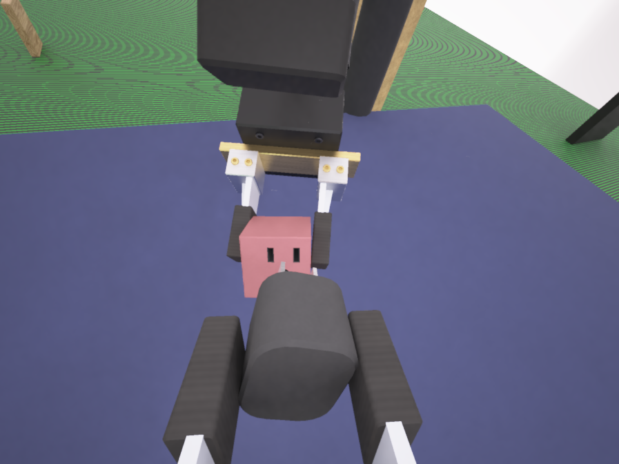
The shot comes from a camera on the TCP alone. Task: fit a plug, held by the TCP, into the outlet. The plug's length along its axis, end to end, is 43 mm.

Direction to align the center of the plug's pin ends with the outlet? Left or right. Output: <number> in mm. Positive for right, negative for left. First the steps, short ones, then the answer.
Tip at (293, 279), outlet at (283, 264)
Gap along the axis ≈ 23.7 mm
Pushed straight in, it lands at (296, 254)
Its miss has a component of 11.0 px right
Scale that way ≈ 2.02 px/mm
Offset = 11.0 / 2.02 = 5.4 mm
Answer: -5.4

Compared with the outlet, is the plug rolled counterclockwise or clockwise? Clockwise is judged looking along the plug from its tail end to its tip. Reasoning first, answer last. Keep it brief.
Across its tip, its midline runs from (276, 276) to (310, 282)
Matched to the outlet, that would run from (276, 280) to (311, 279)
So it's rolled about 16° clockwise
Answer: clockwise

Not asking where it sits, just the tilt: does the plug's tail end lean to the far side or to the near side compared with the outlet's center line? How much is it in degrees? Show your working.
Tip at (293, 279)
30 mm back along its center line: (295, 345)
If it were straight, that would be at (288, 333)
The difference has a component of 13.2 px to the far side
At about 2.6 px/mm, that's 13.2 / 2.6 = 5.1 mm
Its tail end leans asin(5.1 / 30) = 10° that way, so its tip points to the near side
Answer: 10° to the far side

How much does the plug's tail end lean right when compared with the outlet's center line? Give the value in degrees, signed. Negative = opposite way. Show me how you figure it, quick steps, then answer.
Tip at (293, 279)
30 mm back along its center line: (295, 345)
If it were straight, that would be at (288, 333)
The difference has a component of 8.6 px right
At about 3.3 px/mm, that's 8.6 / 3.3 = 2.6 mm
Its tail end leans asin(2.6 / 30) = 5° that way, so its tip points left
Answer: 5

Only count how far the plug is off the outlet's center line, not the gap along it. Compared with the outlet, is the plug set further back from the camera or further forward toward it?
Further forward

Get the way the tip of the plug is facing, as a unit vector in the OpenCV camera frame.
[-0.06, -0.52, 0.85]

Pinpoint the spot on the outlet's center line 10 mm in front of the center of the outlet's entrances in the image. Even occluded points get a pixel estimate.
(281, 274)

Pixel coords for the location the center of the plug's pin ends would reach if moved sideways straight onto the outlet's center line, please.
(278, 291)

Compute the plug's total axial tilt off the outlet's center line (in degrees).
11
